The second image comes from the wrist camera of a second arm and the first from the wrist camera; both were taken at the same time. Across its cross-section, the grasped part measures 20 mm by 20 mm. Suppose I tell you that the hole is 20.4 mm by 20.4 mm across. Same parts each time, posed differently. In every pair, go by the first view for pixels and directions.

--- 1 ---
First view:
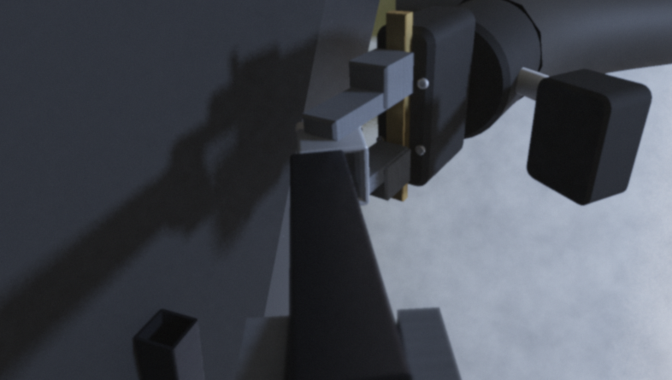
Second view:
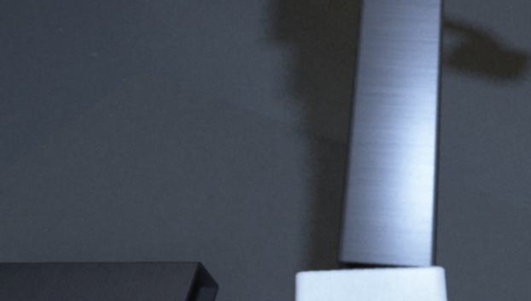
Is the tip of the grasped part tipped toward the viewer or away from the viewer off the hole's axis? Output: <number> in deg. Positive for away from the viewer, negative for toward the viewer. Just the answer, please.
6

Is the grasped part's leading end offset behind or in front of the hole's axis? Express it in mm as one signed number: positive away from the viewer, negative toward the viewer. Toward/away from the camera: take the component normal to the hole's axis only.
-3.7

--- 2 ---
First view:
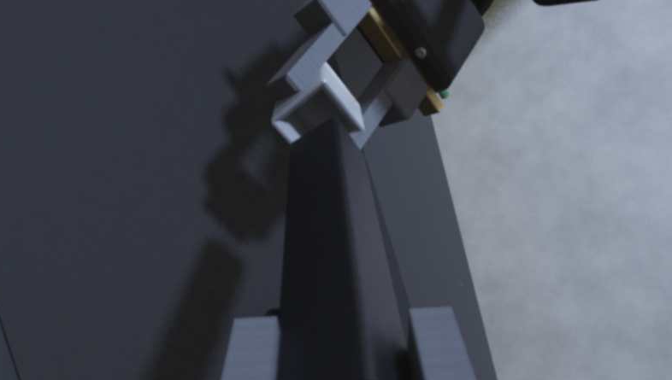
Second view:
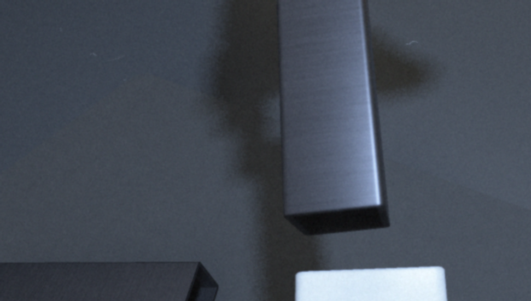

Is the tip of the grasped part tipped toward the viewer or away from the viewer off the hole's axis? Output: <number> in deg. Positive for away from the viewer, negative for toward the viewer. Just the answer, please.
-2

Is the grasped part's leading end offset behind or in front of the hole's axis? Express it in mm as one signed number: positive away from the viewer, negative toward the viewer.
4.4

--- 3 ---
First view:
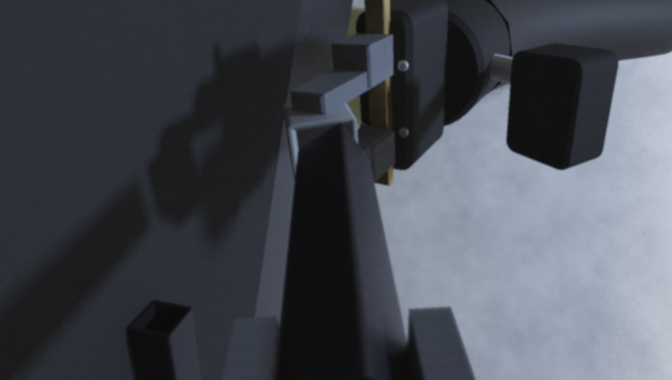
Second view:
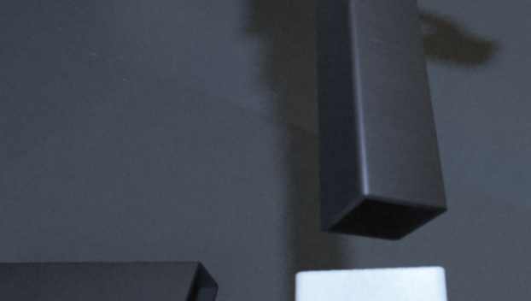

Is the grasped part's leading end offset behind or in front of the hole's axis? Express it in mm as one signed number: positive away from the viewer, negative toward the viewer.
-2.4
